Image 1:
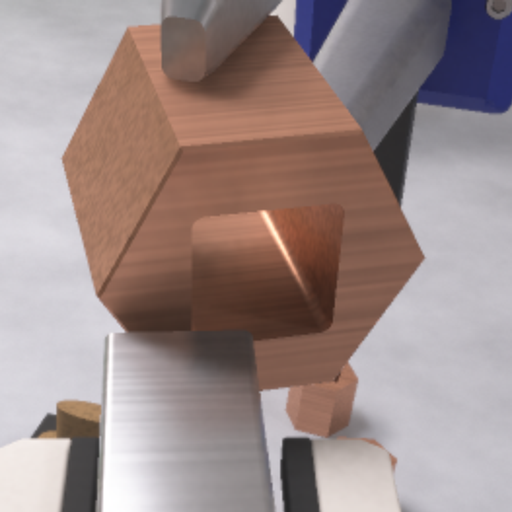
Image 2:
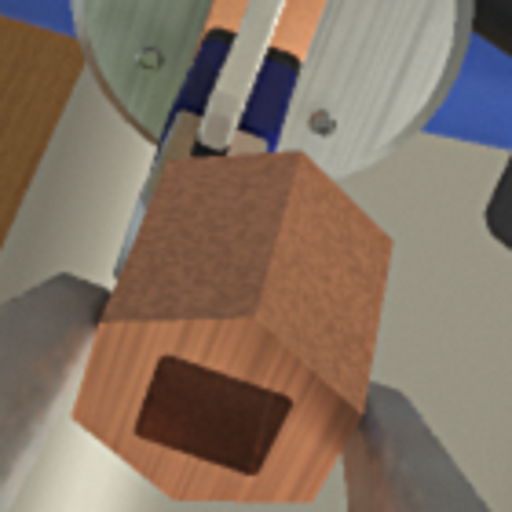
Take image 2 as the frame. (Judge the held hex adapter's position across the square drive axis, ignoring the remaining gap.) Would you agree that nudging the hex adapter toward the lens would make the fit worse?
Yes

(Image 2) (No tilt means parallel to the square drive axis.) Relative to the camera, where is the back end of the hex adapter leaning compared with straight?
Away from the camera

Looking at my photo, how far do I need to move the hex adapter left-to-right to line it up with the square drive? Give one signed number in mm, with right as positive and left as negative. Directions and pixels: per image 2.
-8.9 mm
